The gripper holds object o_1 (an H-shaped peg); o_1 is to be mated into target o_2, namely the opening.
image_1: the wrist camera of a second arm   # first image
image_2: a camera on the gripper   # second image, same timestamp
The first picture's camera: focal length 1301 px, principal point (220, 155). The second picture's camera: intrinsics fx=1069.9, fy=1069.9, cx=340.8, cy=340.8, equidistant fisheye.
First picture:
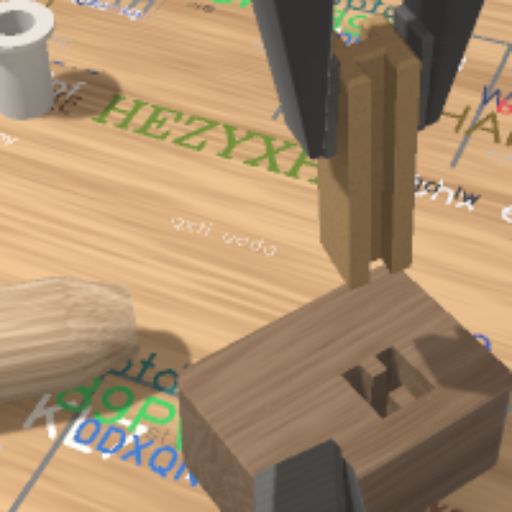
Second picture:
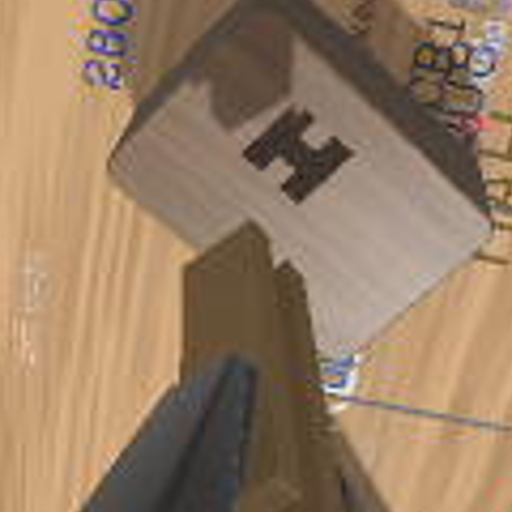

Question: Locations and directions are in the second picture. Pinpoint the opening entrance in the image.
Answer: (297, 153)
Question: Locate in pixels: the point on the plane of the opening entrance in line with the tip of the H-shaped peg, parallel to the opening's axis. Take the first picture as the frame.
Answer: (358, 352)
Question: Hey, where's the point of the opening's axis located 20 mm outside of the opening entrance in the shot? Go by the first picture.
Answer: (394, 315)
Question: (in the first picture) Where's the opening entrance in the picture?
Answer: (387, 381)
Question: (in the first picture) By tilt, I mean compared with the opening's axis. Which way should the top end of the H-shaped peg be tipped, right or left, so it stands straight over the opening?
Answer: It should be tipped right.
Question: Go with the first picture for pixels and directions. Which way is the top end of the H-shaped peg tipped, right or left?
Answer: It's tipped left.
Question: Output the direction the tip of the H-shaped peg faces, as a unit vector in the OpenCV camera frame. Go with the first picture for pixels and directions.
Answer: [0.08, 0.66, 0.75]
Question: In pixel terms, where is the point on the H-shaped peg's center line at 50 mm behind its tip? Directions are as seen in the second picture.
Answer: (262, 497)
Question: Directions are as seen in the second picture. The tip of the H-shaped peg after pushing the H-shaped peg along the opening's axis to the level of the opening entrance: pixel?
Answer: (260, 190)
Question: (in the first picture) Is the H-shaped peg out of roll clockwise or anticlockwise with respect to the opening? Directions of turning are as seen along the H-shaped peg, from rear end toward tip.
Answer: clockwise
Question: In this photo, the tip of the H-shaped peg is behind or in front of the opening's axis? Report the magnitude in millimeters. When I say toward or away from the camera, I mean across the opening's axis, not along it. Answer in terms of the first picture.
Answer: behind, 7 mm
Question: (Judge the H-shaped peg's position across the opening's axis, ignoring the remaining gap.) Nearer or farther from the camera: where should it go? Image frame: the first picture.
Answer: nearer
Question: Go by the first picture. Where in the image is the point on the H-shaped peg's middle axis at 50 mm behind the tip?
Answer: (365, 77)
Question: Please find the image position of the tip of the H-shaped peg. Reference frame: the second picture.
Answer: (243, 269)
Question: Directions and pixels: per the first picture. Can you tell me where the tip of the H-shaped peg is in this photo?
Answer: (365, 256)
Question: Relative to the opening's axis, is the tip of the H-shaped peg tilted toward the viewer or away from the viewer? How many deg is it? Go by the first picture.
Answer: away, 8°
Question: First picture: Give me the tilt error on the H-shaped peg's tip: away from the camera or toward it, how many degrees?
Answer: Away from the camera, 8°
